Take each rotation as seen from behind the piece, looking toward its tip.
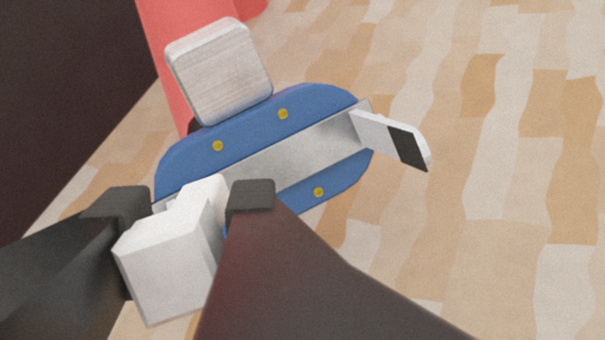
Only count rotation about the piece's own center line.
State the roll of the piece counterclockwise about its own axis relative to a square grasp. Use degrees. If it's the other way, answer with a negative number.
16
